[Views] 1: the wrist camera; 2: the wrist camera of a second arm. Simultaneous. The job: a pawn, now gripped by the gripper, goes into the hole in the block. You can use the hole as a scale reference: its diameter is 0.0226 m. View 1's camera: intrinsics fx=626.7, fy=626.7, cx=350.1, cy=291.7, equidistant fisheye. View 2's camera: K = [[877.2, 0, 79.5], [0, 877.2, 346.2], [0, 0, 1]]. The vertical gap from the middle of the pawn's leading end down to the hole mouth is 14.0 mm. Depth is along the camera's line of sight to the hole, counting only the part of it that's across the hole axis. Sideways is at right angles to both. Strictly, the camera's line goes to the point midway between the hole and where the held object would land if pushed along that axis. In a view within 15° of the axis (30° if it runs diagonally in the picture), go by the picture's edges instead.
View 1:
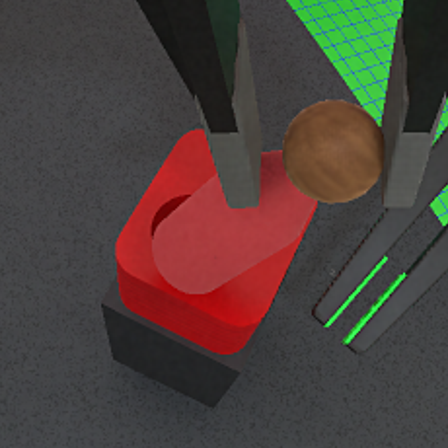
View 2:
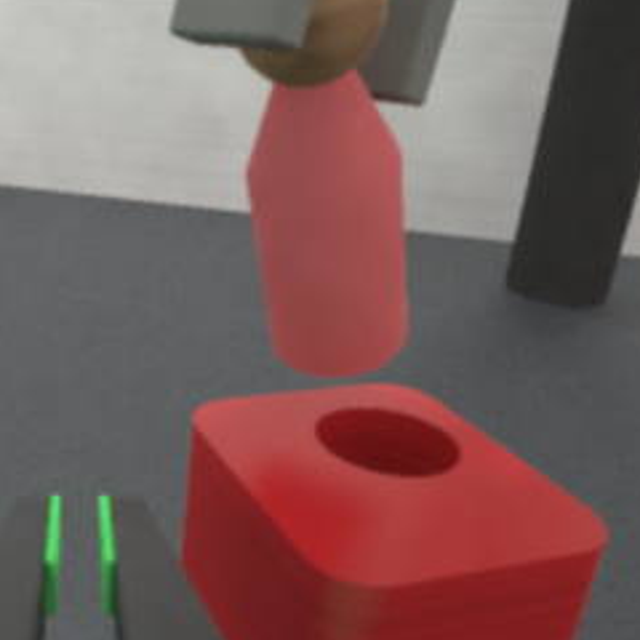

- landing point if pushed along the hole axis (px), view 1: (185, 273)
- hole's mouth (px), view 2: (386, 439)
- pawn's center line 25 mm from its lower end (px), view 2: (325, 208)
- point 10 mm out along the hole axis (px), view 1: (194, 215)
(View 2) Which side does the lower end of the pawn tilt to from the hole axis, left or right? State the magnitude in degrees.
10° right
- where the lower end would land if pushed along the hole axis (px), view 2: (325, 409)
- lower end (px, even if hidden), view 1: (189, 253)
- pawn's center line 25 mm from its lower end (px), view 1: (244, 214)
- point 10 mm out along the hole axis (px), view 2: (397, 383)
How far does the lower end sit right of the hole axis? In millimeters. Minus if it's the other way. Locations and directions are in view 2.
-10.3
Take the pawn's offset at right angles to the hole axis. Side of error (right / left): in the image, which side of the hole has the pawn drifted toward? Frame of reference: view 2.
Left
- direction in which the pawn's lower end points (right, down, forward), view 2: [0.26, 0.73, 0.63]
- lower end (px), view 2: (337, 334)
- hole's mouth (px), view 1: (191, 231)
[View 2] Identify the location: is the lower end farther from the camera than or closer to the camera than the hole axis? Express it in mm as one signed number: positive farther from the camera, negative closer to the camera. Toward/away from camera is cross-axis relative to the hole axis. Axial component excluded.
6.9
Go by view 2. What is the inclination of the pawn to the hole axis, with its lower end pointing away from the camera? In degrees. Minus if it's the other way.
22
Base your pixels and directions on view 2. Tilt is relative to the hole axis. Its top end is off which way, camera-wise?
Toward the camera.
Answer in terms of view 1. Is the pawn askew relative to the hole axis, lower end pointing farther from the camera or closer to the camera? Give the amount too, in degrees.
6° closer
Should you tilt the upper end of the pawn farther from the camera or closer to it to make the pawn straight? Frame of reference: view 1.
closer
